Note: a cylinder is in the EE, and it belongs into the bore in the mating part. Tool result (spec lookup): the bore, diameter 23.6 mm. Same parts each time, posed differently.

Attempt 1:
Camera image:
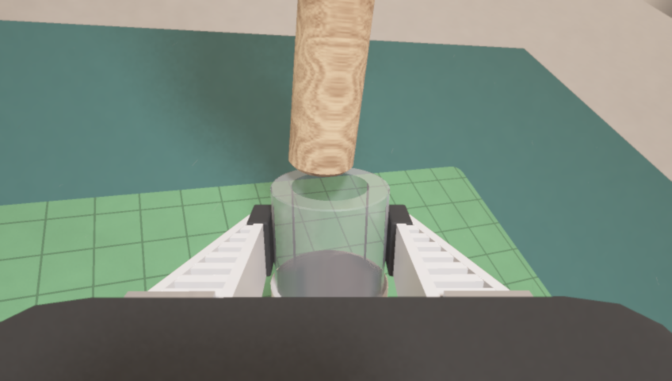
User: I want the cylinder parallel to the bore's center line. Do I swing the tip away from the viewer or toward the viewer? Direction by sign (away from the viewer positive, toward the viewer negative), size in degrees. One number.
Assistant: -5
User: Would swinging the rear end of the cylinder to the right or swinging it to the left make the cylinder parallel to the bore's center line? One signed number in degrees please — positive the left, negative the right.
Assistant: 5
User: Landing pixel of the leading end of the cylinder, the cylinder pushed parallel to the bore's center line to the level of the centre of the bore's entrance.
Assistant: (320, 179)

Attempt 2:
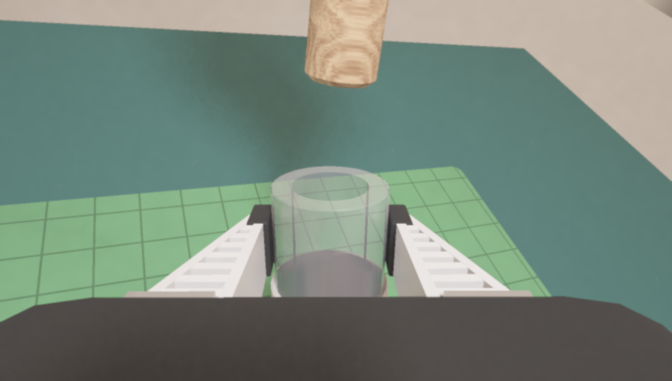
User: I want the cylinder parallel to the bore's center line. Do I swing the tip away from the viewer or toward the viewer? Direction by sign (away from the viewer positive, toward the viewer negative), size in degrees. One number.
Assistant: -5
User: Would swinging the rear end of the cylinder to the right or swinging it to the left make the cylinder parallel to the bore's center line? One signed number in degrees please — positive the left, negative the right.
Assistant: 6
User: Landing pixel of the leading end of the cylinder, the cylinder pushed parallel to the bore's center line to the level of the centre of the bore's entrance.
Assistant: (338, 184)

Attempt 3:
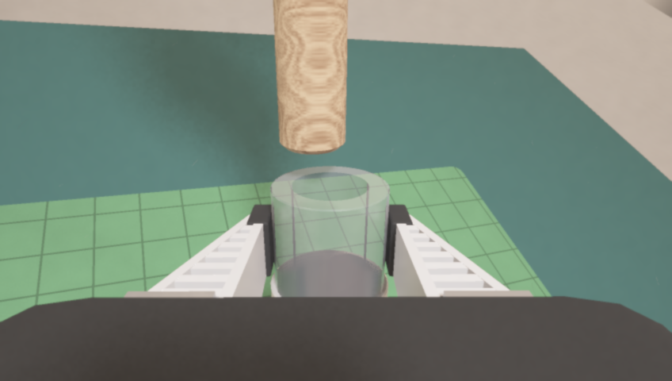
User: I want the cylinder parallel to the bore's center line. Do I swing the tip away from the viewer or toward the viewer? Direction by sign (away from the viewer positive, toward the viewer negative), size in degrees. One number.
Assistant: -3
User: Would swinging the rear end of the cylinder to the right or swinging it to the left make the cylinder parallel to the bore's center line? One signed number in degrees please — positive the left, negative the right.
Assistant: 0
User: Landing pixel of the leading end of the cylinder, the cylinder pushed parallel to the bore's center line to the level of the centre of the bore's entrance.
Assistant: (313, 178)

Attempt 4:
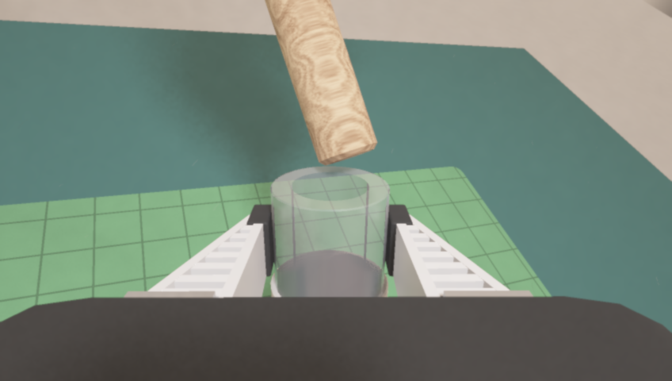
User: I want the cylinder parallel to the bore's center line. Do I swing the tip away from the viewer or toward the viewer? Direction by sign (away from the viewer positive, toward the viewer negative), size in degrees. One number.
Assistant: 20
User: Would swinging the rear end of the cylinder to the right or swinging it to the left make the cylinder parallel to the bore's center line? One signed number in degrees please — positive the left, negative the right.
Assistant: -19
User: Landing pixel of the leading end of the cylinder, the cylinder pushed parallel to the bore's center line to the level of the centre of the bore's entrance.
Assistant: (349, 172)

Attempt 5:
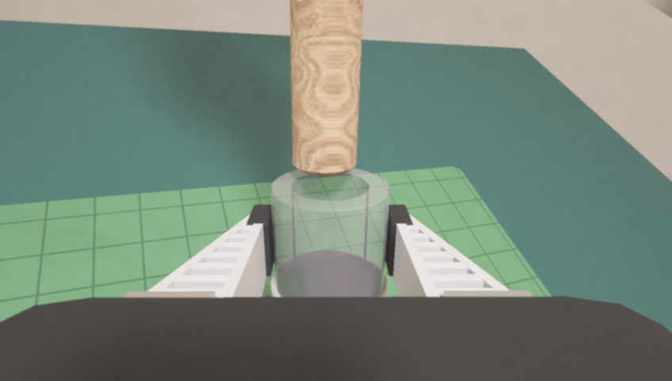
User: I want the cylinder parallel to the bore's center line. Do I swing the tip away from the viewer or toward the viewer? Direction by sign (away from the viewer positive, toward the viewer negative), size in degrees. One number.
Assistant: 1
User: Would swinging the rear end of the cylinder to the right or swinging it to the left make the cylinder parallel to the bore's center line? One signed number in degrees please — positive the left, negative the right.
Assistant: 1
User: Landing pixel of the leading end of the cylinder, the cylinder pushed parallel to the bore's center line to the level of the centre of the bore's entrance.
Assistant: (324, 178)

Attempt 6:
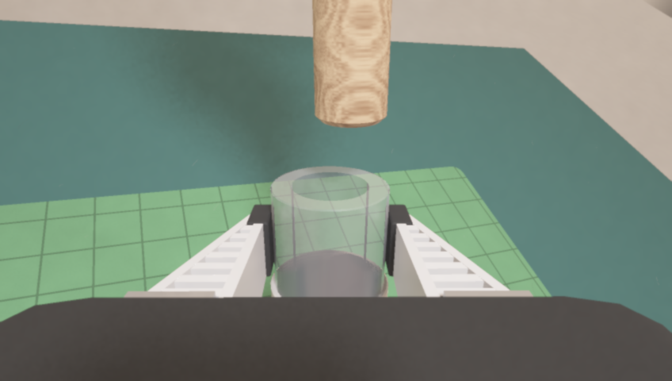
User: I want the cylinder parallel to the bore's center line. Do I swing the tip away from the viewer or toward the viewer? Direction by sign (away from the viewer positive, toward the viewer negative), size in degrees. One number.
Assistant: -2
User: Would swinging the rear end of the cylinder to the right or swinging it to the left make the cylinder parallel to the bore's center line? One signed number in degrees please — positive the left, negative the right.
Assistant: -1
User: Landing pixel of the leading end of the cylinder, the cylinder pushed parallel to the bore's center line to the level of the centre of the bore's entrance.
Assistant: (349, 188)

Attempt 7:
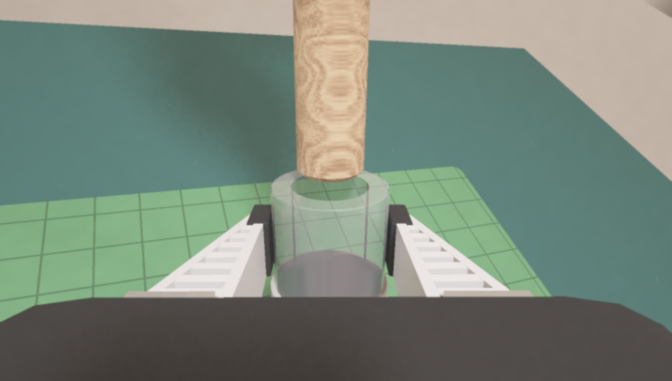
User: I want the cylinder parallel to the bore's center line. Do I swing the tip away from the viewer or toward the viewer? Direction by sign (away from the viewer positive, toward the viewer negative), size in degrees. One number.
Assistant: 0
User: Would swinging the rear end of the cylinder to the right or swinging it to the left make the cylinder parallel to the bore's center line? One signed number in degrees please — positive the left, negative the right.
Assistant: 0
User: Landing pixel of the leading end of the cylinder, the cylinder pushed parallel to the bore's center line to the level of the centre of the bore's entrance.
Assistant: (330, 185)

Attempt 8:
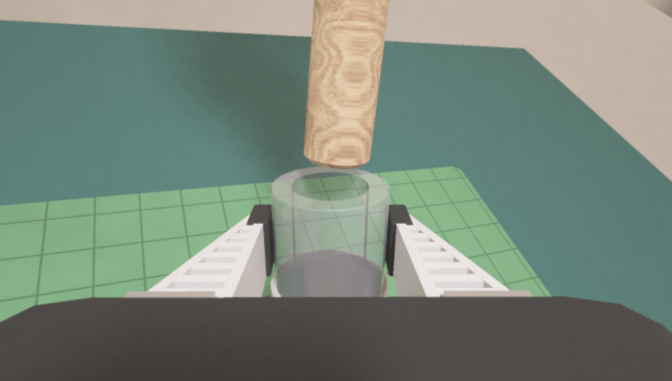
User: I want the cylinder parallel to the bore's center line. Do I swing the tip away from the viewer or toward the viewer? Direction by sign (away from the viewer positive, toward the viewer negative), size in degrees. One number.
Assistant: 2
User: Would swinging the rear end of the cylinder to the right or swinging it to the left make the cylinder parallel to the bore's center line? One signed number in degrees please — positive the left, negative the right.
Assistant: 5
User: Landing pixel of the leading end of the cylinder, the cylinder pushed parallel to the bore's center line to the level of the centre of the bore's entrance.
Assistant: (336, 183)
